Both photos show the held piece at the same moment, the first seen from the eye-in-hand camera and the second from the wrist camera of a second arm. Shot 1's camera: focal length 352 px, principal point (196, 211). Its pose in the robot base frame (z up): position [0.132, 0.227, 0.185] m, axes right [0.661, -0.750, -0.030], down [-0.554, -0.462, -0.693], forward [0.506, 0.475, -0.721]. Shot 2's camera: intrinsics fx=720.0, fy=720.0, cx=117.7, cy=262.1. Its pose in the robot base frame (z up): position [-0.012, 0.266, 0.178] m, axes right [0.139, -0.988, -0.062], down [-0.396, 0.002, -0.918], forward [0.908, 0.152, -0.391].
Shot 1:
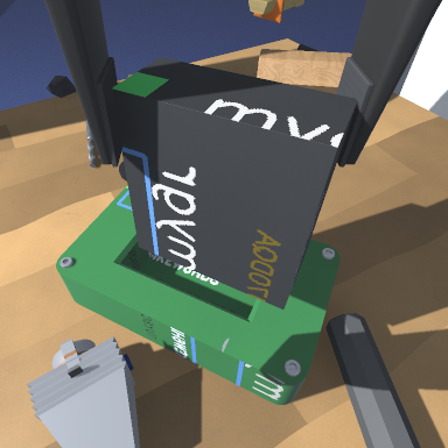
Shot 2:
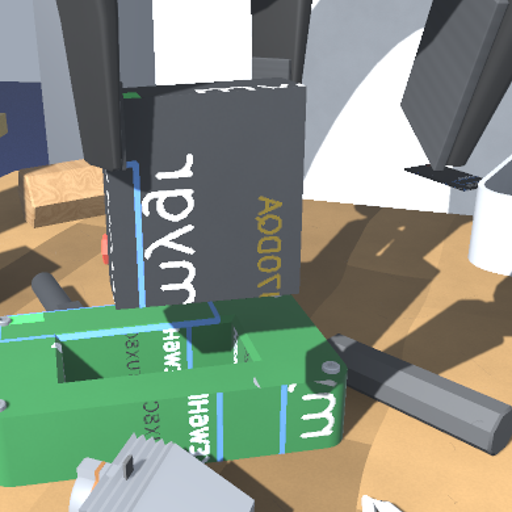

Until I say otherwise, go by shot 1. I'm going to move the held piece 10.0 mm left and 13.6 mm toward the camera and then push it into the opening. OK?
No. That move goes the wrong way. Shift the held piece 10.0 mm left and 13.6 mm away from the camera. Then guide it straight in.
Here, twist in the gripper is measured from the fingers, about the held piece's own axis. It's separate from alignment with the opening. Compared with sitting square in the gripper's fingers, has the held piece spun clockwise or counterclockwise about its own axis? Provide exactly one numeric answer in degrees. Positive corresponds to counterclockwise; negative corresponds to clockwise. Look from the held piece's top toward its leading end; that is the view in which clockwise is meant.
-28
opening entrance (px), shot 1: (195, 261)
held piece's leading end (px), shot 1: (219, 252)
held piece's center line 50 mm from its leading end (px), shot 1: (228, 134)
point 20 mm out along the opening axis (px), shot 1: (193, 231)
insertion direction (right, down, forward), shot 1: [0.03, 0.69, 0.72]
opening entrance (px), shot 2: (153, 346)
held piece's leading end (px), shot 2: (200, 287)
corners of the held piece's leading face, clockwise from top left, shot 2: (109, 281), (276, 266), (299, 293), (116, 310)
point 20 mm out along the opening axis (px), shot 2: (150, 292)
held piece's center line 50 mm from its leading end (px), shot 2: (198, 128)
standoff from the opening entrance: 23.8 mm
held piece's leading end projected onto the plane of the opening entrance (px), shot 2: (201, 352)
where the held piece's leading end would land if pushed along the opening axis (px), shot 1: (218, 287)
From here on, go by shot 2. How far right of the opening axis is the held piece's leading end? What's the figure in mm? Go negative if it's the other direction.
16.1
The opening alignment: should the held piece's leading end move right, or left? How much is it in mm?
left, 16.1 mm
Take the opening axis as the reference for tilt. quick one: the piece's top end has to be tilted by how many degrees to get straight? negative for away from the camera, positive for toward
+3°
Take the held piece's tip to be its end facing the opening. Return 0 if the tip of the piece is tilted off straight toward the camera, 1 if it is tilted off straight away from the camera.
0
